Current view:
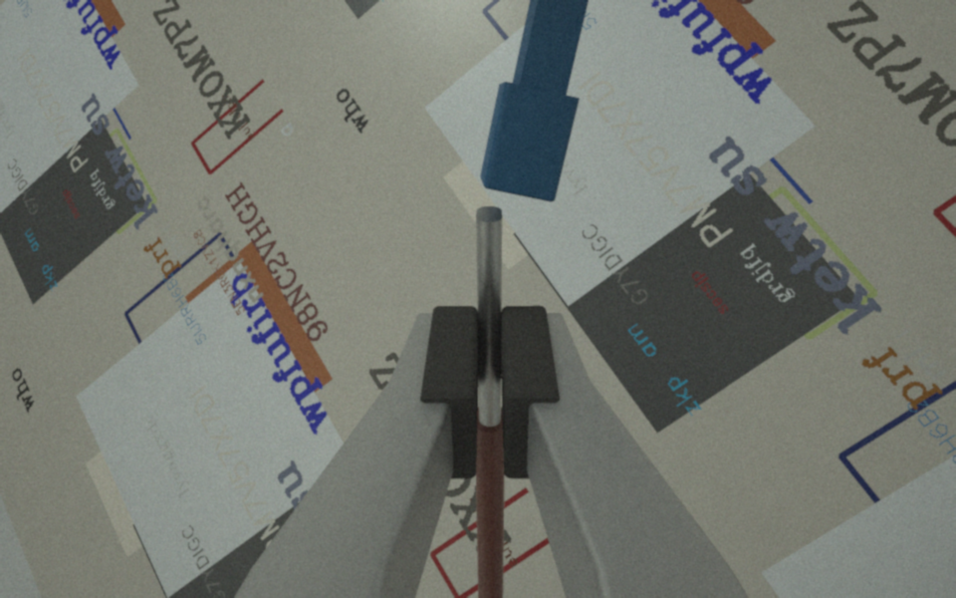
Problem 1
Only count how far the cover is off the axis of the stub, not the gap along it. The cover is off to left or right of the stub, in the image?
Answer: Right
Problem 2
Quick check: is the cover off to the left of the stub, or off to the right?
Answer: It's off to the right.
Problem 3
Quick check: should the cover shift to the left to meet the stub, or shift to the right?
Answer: It should shift to the left.
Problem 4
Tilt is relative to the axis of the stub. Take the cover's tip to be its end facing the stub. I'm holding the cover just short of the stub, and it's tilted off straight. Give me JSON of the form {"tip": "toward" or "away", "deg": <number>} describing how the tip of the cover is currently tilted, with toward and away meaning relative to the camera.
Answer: {"tip": "toward", "deg": 14.1}
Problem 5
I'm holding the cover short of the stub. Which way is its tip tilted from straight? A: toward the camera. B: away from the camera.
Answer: A
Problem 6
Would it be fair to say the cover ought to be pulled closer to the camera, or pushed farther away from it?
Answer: pulled
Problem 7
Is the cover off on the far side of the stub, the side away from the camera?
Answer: Yes
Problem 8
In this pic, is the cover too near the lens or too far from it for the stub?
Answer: Too far
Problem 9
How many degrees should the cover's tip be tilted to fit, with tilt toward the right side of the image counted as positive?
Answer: 12.0°
